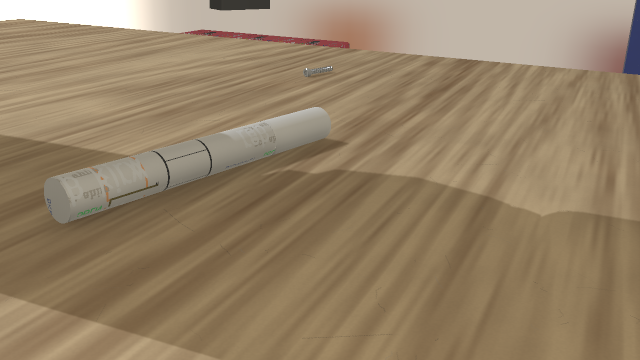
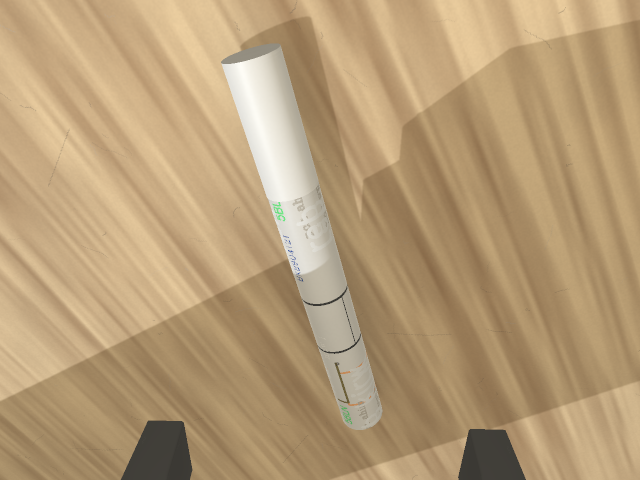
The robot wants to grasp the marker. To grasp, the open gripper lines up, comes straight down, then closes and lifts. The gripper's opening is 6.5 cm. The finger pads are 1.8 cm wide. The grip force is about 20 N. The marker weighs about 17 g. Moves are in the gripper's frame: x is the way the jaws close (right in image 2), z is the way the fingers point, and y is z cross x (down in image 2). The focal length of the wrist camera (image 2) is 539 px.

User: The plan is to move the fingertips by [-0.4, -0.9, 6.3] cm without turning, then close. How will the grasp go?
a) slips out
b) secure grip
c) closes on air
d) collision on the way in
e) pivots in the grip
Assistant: b

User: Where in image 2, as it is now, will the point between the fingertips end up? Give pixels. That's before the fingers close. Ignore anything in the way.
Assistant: [316, 267]

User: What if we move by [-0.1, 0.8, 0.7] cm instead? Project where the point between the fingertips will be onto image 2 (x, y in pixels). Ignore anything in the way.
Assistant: [322, 448]

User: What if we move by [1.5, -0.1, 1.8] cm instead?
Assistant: [383, 391]
